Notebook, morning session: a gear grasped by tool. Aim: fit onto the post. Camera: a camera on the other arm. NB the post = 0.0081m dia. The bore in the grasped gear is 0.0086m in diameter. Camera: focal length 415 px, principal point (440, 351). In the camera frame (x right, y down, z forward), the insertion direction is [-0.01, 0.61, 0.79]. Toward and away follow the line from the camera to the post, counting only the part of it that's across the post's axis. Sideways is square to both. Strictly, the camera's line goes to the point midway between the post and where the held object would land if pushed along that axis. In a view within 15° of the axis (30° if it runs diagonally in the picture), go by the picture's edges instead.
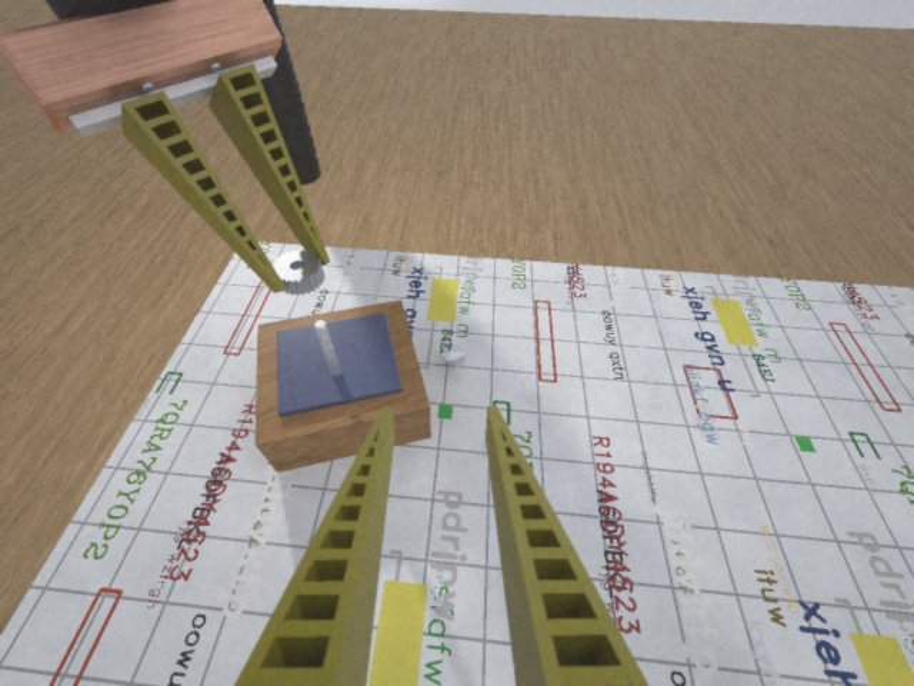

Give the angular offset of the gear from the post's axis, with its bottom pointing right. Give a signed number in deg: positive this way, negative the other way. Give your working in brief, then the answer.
Bottom at (301, 279)
10 mm back along its center line: (297, 267)
If it were straight, that would be at (297, 267)
The difference has a component of 0.1 px right
At about 1.74 px/mm, that's 0.1 / 1.74 = 0.1 mm
Its rear end leans asin(0.1 / 10) = 1° that way, so its bottom points left
So: -1
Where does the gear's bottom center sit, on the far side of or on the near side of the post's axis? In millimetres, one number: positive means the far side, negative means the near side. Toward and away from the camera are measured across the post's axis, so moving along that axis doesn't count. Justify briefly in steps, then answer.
Bottom at (301, 279), post at (319, 323)
Gap along the axis ≈ 42.0 mm
Pushed straight on, it lands at (317, 324)
Its miss has a component of 0.5 px to the near side
Scale that way ≈ 1.05 px/mm
Offset = 0.5 / 1.05 = 0.5 mm
So: -0.5
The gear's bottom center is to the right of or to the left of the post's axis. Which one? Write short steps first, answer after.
Bottom at (301, 279), post at (319, 323)
Gap along the axis ≈ 42.0 mm
Pushed straight on, it lands at (317, 324)
Its miss has a component of 2.5 px left
Scale that way ≈ 1.49 px/mm
Offset = 2.5 / 1.49 = 1.7 mm
So: Left
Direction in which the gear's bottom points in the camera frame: [-0.01, 0.61, 0.79]
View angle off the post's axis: 44 degrees
